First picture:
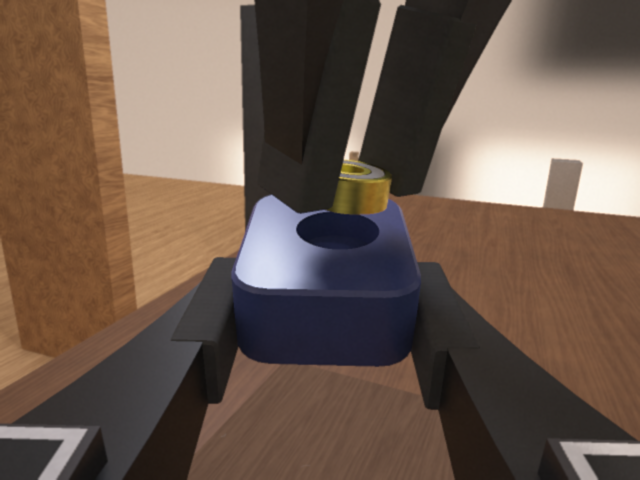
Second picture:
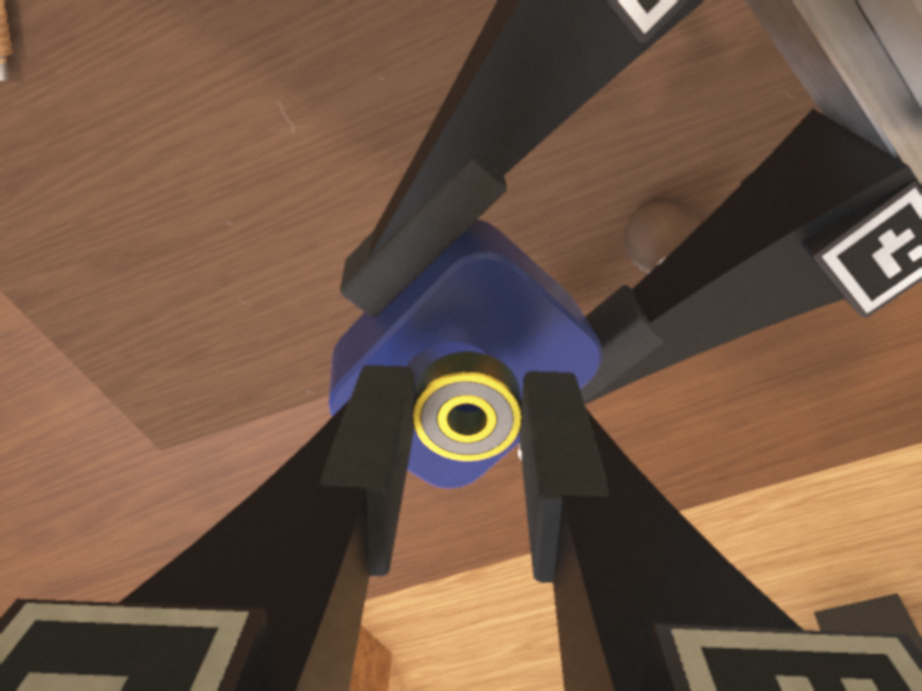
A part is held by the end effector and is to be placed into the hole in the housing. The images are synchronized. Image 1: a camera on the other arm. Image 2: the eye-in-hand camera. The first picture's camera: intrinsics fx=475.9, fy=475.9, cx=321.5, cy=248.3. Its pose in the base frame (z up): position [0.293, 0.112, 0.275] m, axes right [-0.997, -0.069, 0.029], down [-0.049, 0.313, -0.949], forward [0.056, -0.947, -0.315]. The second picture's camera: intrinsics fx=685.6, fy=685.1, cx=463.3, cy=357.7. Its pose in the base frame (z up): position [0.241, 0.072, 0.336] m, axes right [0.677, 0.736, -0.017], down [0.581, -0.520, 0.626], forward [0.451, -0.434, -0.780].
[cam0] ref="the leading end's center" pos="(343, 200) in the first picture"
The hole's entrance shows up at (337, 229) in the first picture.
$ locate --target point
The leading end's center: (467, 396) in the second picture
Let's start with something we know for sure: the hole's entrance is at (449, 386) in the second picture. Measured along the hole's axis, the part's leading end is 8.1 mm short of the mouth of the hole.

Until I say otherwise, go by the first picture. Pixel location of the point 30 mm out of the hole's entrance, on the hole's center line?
(343, 75)

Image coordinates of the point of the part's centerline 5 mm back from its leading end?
(346, 174)

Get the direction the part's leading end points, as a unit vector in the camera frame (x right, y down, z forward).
[-0.11, 0.92, 0.38]

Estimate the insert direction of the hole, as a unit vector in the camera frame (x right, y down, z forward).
[-0.02, 0.87, 0.49]

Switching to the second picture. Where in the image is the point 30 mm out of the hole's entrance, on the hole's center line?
(474, 509)

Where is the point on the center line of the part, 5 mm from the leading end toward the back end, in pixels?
(467, 415)

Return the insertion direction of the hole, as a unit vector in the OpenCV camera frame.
[-0.13, -0.51, 0.85]

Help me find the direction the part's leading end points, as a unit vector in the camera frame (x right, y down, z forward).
[0.03, -0.53, 0.84]

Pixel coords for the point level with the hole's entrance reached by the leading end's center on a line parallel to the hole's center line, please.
(461, 369)

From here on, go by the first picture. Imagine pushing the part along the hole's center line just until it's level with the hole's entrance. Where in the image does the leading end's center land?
(341, 237)

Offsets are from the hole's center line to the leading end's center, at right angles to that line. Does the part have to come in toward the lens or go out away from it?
out

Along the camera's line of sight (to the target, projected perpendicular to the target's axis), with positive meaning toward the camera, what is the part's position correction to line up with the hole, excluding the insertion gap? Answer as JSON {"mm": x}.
{"mm": -3.7}

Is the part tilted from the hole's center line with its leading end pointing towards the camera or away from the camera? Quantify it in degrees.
7 degrees towards

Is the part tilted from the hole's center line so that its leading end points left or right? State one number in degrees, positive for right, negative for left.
-5

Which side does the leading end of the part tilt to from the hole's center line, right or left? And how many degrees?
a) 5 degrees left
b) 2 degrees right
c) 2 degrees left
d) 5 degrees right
a

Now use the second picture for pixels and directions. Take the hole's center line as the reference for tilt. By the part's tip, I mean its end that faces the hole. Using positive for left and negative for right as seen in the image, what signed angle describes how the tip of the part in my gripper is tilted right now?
-9°

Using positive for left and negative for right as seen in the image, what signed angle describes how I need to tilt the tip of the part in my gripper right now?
9°

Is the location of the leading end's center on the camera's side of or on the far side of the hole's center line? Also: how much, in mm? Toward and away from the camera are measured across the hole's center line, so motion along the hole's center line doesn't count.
2.8 mm to the camera's side

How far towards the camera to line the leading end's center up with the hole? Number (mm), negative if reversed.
-2.8

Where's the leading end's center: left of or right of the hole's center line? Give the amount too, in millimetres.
2.5 mm right

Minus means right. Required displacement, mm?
2.5 mm
